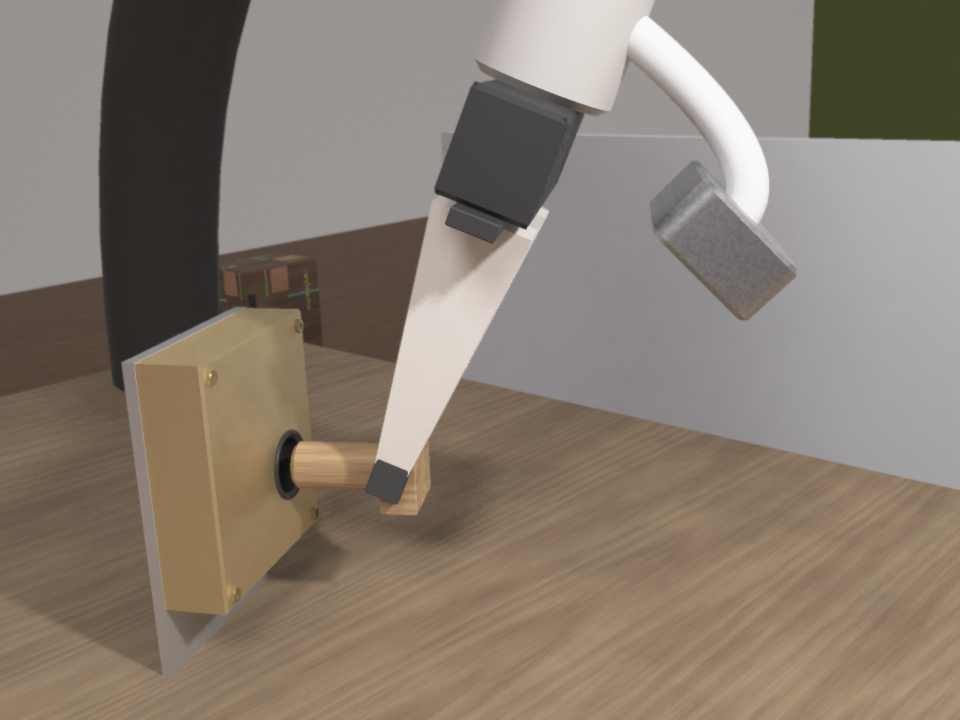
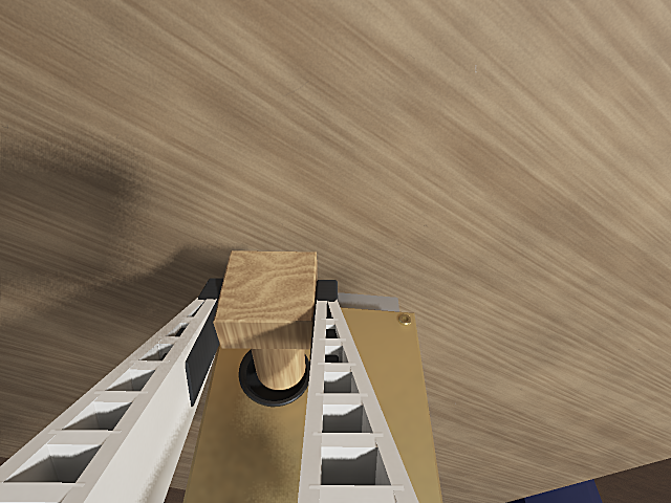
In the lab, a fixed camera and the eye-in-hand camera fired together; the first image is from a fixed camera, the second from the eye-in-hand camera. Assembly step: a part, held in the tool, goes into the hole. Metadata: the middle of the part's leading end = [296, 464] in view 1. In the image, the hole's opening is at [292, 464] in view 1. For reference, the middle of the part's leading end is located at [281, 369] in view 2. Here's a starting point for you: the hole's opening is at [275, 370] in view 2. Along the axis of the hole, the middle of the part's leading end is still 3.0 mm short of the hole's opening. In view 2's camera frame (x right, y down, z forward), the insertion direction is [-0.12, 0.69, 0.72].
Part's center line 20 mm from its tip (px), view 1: [346, 465]
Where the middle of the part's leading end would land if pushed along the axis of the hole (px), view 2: [281, 373]
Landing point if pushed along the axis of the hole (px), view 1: [289, 464]
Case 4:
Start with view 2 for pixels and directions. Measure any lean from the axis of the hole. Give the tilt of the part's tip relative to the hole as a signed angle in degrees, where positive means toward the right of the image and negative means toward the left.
+6°
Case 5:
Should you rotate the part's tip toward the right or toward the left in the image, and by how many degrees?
Toward the left, 6°
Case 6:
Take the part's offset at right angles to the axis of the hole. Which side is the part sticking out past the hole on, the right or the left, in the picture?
right
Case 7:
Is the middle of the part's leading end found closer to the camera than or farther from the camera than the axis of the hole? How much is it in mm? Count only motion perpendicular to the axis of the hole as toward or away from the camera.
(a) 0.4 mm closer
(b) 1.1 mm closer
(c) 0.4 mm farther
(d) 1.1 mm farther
b
